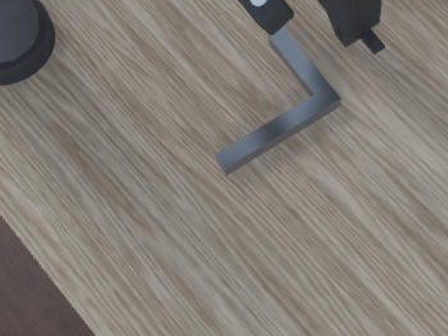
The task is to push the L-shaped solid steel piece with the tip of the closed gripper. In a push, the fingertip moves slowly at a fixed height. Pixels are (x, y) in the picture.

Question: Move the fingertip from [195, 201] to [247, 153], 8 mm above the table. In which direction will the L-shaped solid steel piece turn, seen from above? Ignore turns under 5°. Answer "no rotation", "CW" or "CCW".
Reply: no rotation
